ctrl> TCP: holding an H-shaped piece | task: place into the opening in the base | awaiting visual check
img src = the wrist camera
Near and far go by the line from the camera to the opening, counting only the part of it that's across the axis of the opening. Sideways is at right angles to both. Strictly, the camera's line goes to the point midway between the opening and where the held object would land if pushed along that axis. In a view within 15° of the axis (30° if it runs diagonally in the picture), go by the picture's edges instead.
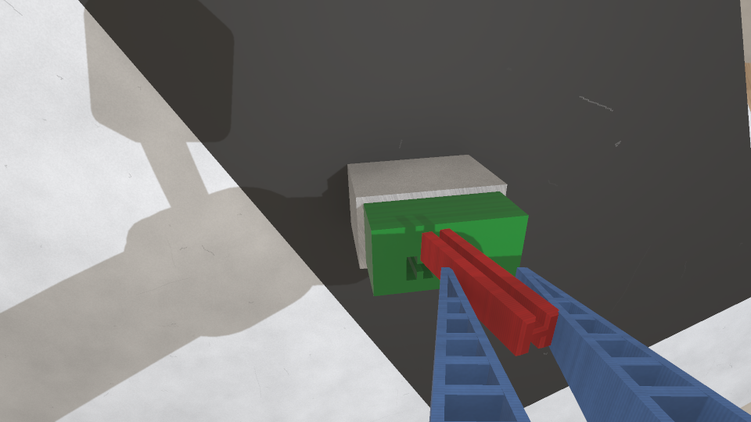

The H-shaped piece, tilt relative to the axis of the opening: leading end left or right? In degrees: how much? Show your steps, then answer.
Leading end at [433, 243]
30 mm back along its center line: [488, 291]
If it were straight, that would be at [465, 298]
The difference has a component of 24.5 px right
At about 3.66 px/mm, that's 24.5 / 3.66 = 6.7 mm
Its rear end leans asin(6.7 / 30) = 13° that way, so its leading end points left
Answer: left, 13 degrees
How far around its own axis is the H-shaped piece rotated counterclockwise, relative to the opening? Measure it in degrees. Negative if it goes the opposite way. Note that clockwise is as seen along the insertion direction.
-3
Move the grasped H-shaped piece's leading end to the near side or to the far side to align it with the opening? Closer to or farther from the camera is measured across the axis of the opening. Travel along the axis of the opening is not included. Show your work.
Leading end at [433, 243], opening at [420, 267]
Gap along the axis ≈ 10.5 mm
Pushed straight in, it lands at [425, 229]
Its miss has a component of 32.2 px to the near side
Scale that way ≈ 2.15 px/mm
Offset = 32.2 / 2.15 = 15.0 mm
Answer: far side
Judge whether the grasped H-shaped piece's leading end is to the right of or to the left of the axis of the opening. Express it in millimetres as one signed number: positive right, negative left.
8.5
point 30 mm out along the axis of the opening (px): [444, 320]
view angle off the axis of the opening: 38 degrees
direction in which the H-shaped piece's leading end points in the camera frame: [-0.35, -0.38, 0.86]
